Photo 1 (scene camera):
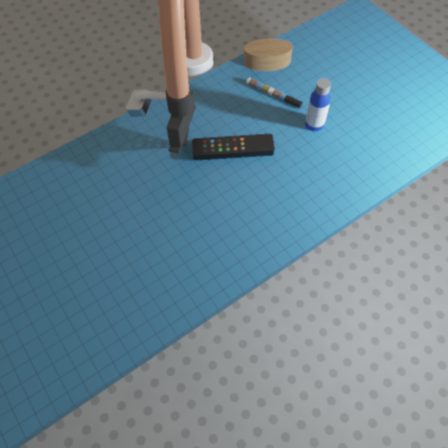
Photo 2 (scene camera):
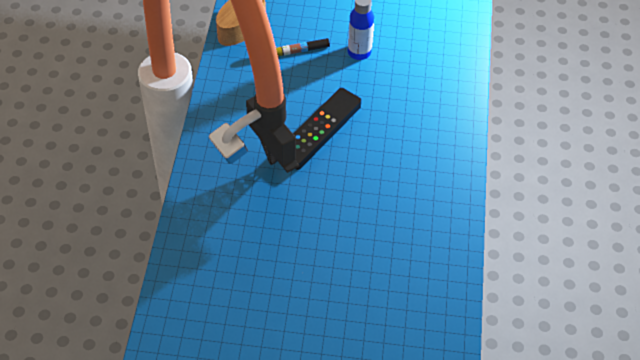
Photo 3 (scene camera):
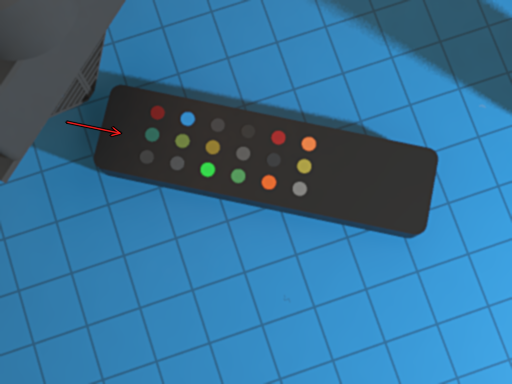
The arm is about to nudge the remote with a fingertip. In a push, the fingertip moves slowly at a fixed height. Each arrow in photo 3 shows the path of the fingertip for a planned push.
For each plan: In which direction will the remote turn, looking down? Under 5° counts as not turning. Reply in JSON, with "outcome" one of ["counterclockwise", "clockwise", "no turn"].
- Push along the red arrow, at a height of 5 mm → {"outcome": "no turn"}
